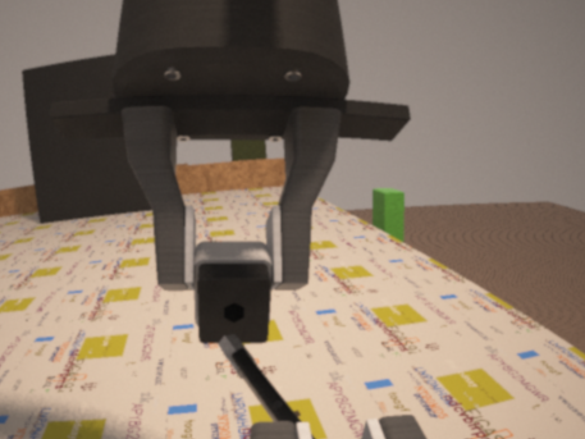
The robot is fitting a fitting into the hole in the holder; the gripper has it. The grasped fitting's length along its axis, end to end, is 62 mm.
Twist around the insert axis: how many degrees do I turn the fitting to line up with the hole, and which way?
22°, clockwise
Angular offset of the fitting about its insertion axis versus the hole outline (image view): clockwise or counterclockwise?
counterclockwise
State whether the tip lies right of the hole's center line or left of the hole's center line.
left
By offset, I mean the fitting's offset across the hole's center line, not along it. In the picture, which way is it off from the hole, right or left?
left
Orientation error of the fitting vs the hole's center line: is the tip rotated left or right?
left
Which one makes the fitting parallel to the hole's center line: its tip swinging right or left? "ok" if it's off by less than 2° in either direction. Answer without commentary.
right
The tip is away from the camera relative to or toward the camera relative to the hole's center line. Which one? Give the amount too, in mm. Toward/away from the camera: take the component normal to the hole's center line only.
away, 3.0 mm
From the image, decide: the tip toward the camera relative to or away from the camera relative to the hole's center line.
away
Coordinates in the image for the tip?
(228, 343)
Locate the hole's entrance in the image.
(234, 312)
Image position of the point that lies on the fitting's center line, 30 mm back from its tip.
(283, 417)
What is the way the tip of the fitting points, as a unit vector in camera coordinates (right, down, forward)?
[-0.37, -0.40, 0.84]
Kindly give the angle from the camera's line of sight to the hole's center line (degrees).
29°
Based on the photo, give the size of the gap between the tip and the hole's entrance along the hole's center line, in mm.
10.1 mm
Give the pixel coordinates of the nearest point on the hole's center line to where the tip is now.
(235, 332)
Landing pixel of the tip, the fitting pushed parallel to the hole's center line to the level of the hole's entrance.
(227, 322)
